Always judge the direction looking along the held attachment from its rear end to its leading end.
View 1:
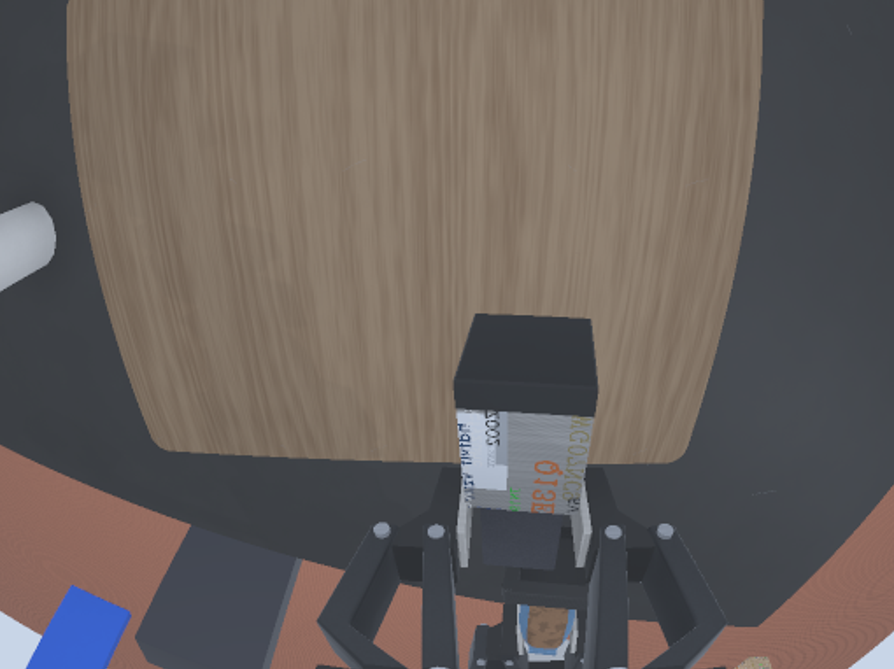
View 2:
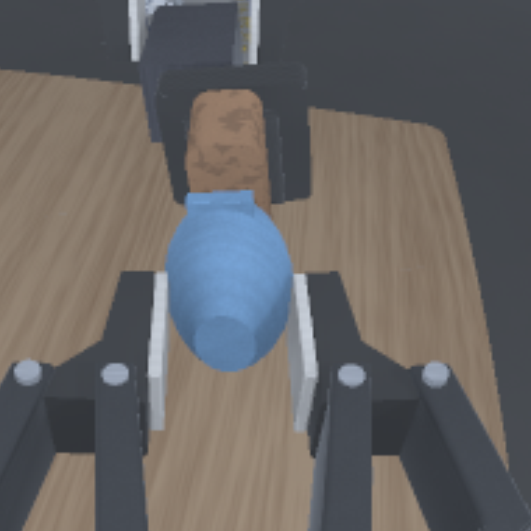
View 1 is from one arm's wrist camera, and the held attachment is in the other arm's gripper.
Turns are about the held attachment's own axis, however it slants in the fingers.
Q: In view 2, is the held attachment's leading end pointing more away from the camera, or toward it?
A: Away

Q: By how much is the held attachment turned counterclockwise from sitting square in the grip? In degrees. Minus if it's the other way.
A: 7
